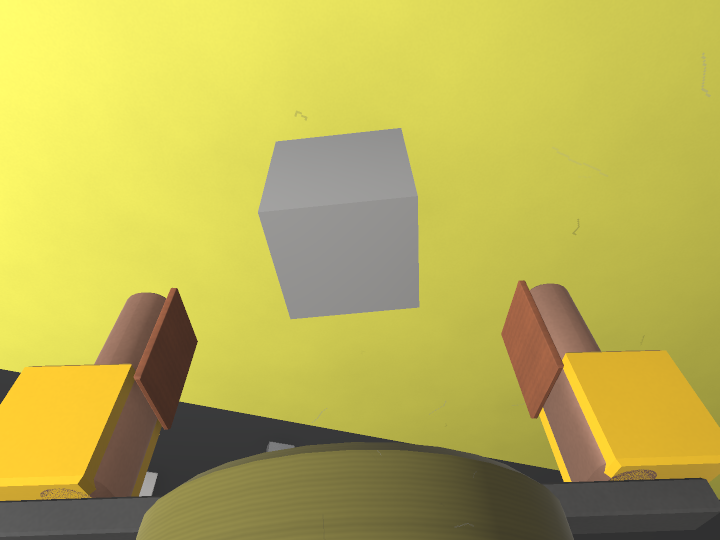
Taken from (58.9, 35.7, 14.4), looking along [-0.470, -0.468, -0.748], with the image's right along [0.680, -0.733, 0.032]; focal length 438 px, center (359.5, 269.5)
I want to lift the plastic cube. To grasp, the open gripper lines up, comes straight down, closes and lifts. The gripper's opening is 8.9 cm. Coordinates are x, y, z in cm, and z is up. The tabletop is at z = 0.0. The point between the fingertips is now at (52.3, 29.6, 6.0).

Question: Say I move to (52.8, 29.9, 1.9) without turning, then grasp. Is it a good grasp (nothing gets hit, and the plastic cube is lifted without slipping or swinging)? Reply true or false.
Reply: true

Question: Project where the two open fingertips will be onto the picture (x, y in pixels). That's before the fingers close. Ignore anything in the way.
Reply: (219, 212) and (481, 207)

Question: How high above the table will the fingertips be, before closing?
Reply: 1.9 cm
